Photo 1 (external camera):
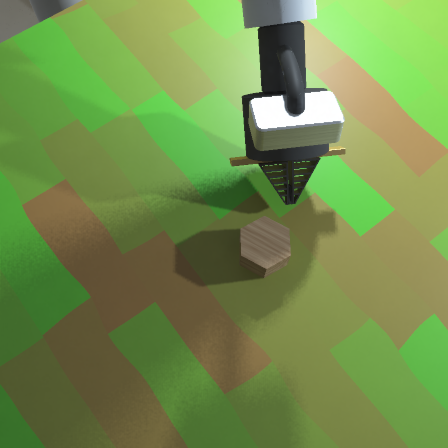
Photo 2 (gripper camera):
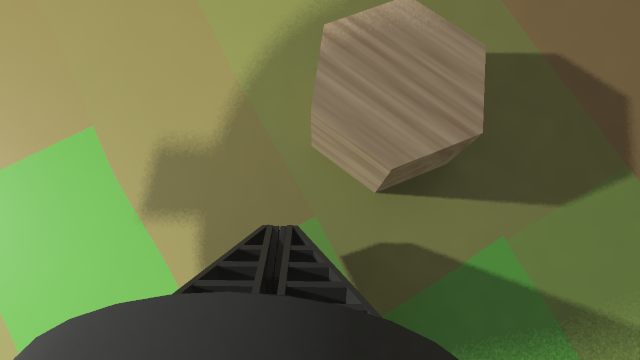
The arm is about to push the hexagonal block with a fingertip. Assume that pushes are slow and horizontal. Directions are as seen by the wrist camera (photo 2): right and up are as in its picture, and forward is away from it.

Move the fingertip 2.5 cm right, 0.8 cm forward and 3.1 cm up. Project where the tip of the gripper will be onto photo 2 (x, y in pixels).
(364, 130)

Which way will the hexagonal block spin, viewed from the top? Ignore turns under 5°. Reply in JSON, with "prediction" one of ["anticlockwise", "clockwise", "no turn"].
{"prediction": "no turn"}

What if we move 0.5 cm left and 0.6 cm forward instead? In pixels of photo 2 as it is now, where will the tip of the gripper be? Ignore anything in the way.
(266, 233)

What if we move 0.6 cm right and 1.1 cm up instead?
(302, 196)

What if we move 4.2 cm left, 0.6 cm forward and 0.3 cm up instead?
(143, 223)
